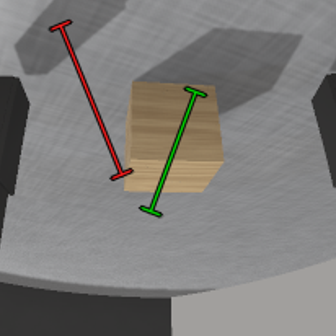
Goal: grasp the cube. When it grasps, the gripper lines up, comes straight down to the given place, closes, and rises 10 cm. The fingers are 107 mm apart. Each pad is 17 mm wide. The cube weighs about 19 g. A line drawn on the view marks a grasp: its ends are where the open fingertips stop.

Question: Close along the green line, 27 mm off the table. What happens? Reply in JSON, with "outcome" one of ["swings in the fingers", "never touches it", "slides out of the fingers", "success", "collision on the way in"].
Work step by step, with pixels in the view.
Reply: Open fingertips: [150, 211] and [195, 92]
Way in: clear.
The fingers overlap it by 4 mm from their tips.
Width at the pads: 31 mm
Once gripped, the pads press on it head-on.
Weight: about 19 g
Center of mass: [168, 140], 1 mm horizontally from the middle of where it's gripped
The pads can hold that.
Answer: {"outcome": "success"}
